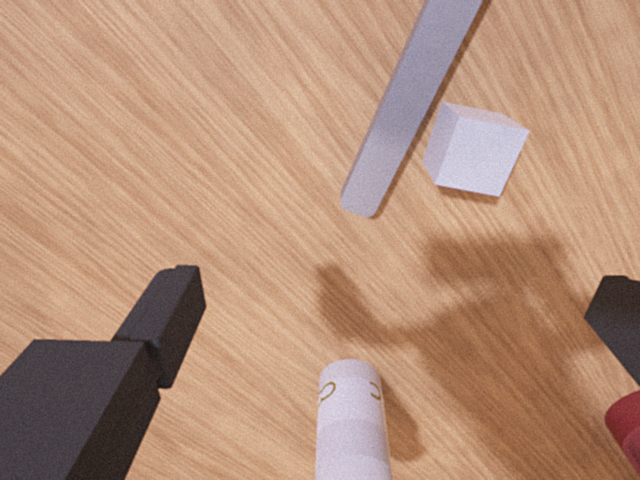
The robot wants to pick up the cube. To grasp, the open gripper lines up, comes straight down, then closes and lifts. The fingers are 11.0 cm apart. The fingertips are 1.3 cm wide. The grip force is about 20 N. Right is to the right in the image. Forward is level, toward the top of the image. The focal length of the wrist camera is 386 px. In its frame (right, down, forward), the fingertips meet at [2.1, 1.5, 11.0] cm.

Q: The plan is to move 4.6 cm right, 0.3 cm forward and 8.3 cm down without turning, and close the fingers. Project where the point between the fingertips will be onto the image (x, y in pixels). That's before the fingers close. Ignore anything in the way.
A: [473, 176]

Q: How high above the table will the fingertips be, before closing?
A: 1.8 cm

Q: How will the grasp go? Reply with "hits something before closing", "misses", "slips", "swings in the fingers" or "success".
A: success
